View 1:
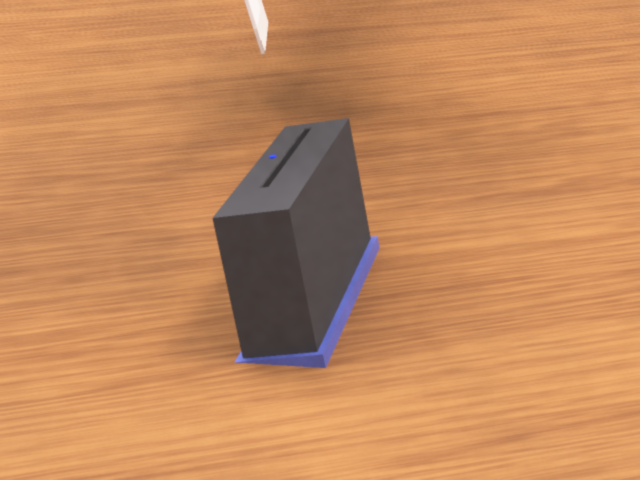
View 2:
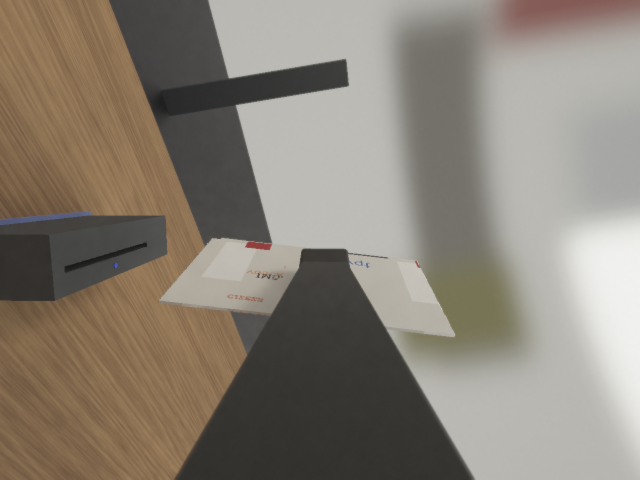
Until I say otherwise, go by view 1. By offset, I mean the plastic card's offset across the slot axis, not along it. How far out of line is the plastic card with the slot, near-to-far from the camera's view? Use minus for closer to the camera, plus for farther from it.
+8.1 mm

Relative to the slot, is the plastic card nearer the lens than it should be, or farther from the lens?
Farther

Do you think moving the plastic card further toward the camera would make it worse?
No

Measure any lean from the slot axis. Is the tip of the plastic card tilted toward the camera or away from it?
toward

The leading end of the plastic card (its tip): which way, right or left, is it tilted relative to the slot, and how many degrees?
Right, 6°
